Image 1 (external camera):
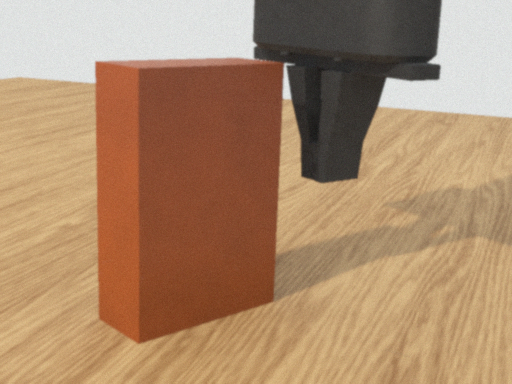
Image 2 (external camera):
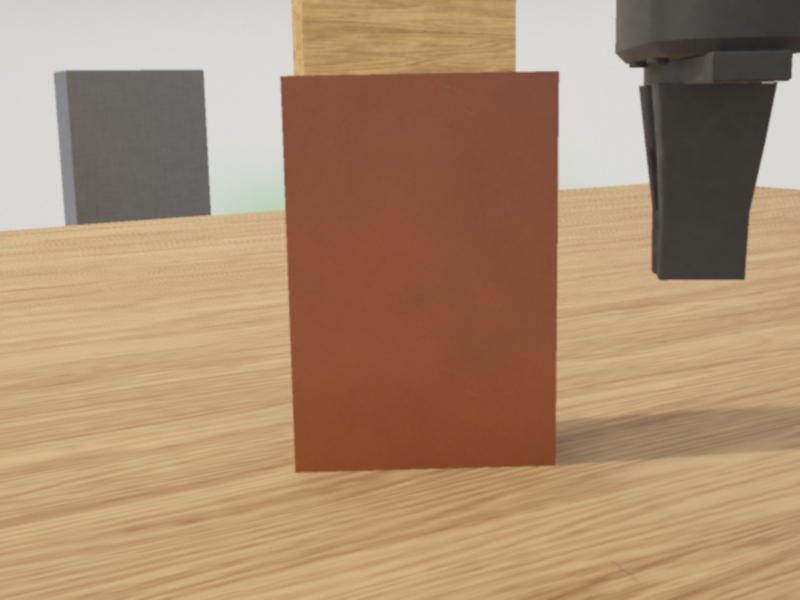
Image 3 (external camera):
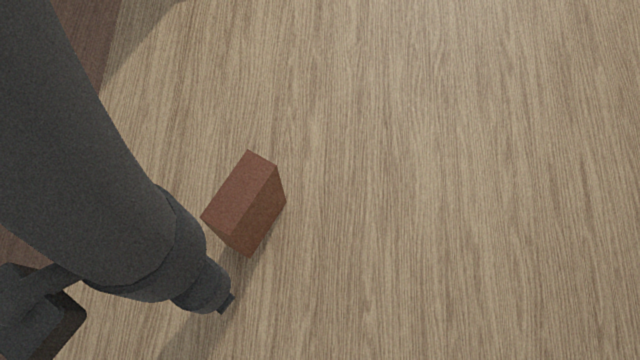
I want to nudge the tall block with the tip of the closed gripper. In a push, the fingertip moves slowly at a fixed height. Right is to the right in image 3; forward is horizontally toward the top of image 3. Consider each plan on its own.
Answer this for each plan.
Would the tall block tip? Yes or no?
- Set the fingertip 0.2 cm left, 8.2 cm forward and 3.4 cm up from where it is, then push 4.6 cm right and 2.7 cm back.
Yes
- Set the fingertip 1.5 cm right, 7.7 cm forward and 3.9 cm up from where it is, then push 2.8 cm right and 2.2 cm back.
Yes
